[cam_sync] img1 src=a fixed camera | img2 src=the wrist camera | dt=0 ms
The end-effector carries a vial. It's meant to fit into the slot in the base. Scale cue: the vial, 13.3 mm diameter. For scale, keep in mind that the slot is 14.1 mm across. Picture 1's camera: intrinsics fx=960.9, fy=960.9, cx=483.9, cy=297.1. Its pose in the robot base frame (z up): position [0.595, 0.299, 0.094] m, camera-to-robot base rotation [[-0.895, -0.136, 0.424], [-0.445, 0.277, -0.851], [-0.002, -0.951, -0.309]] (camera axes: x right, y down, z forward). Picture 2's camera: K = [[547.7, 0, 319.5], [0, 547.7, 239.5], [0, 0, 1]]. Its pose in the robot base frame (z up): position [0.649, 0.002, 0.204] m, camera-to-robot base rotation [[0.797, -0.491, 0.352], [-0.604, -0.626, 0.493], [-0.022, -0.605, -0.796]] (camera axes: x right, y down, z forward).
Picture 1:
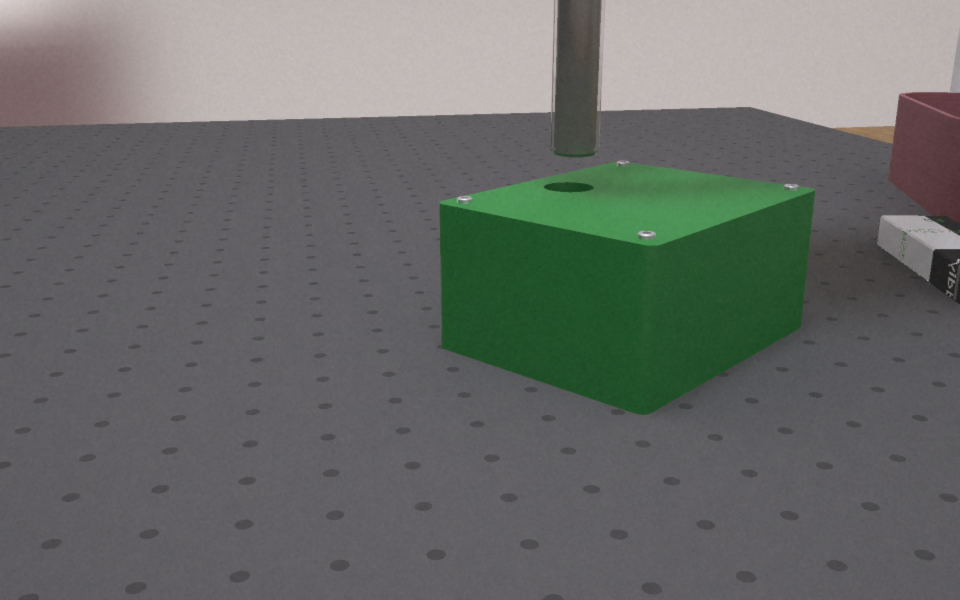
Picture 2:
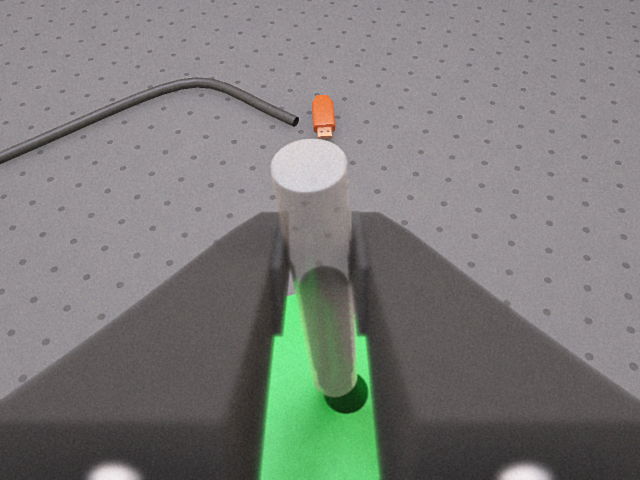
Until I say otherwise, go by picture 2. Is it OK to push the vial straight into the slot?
Not yet. Swing the vial's back end 3° to the right, pivoting on its leading end. Shift the vial 3.5 mm to the right. Then slide it straight in.
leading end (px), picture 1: (574, 152)
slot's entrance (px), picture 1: (568, 187)
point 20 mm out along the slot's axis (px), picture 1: (570, 114)
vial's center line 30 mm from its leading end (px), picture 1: (578, 39)
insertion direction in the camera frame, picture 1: [0.00, 0.95, 0.31]
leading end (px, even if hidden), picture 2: (334, 376)
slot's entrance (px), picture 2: (345, 391)
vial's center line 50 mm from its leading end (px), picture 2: (323, 281)
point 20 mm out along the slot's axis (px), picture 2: (347, 364)
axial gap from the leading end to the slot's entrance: 10.3 mm
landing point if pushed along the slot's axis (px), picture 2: (334, 390)
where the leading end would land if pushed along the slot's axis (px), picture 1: (573, 189)
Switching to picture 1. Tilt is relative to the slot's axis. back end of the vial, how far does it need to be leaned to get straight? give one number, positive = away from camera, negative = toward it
+3°
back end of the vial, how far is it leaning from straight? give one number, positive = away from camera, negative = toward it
-3°
